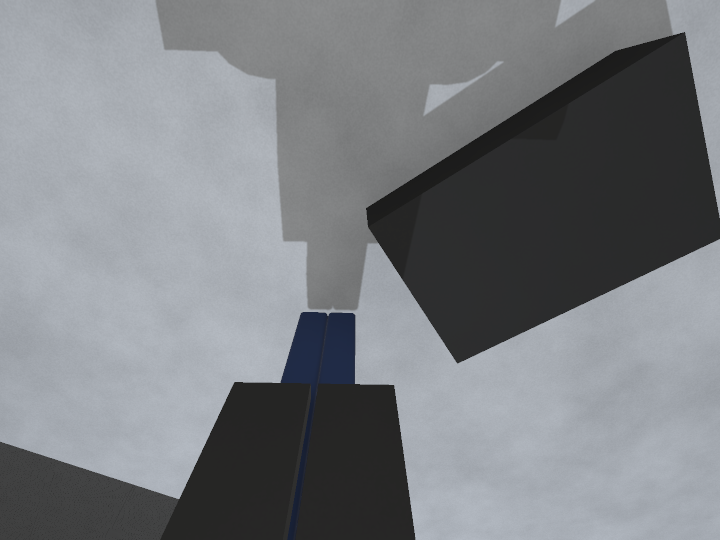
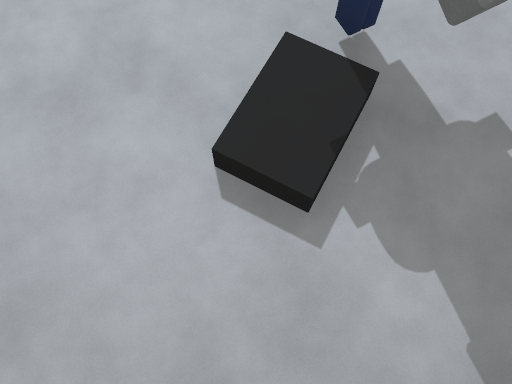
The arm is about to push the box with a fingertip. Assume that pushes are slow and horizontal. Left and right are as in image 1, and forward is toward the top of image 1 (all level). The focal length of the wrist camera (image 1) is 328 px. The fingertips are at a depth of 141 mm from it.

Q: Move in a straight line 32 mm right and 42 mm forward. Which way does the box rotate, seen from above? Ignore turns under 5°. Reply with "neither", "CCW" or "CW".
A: CW

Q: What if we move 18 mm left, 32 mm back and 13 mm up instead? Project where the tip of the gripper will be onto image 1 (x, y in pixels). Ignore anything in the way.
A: (287, 409)

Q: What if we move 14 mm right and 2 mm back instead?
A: (361, 334)

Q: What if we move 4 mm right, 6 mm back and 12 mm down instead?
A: (338, 325)

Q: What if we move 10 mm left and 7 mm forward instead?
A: (304, 317)
